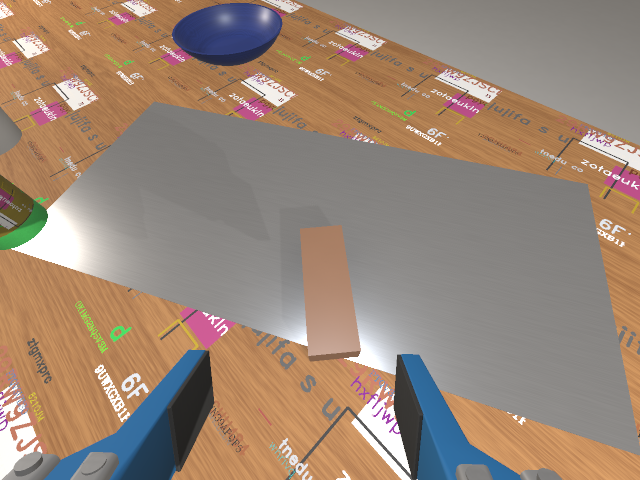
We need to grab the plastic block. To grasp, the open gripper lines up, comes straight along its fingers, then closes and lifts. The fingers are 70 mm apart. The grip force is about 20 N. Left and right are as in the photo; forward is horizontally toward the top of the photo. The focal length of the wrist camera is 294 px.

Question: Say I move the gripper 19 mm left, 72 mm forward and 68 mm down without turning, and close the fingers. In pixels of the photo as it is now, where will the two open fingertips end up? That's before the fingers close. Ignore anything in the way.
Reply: (237, 278) and (335, 280)

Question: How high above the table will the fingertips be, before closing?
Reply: 15 mm

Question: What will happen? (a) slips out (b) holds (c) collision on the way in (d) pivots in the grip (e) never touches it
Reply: c
